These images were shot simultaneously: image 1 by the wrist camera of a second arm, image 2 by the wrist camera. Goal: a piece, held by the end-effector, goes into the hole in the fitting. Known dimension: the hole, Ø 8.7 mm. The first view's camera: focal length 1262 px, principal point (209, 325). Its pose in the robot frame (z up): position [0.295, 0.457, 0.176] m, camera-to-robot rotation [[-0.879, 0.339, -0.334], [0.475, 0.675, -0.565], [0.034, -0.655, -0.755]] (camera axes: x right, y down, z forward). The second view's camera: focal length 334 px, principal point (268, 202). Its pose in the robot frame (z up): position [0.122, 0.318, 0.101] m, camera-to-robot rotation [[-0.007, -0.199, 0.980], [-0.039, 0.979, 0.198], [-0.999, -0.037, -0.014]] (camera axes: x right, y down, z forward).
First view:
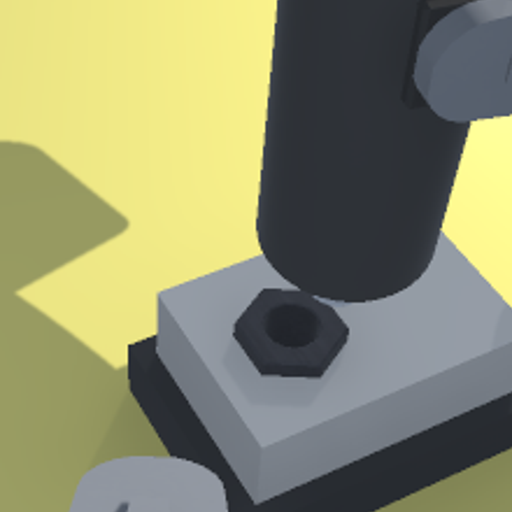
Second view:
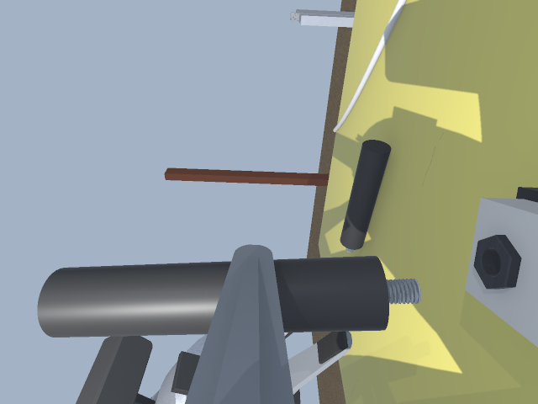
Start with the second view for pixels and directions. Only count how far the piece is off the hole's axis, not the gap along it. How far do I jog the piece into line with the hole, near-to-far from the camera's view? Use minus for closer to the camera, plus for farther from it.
-6.0 mm
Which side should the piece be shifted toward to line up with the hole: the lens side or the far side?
the lens side
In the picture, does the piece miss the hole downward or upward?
It misses downward in the picture.
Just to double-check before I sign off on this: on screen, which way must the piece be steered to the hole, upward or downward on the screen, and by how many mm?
Upward, 9.6 mm
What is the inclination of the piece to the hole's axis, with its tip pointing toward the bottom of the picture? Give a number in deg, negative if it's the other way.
-4
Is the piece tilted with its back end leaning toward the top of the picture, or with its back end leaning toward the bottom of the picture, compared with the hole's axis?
down
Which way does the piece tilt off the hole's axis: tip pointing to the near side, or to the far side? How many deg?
5° to the near side
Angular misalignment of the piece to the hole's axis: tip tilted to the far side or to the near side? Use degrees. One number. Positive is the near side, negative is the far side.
5
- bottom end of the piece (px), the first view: (335, 284)
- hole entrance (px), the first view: (292, 324)
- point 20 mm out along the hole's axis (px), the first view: (303, 232)
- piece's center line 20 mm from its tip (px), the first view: (353, 188)
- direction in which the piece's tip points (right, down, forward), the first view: [-0.03, 0.56, 0.82]
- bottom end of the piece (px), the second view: (416, 290)
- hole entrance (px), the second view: (490, 262)
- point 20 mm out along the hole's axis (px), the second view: (426, 259)
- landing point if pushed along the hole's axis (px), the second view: (480, 293)
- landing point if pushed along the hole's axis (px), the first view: (320, 379)
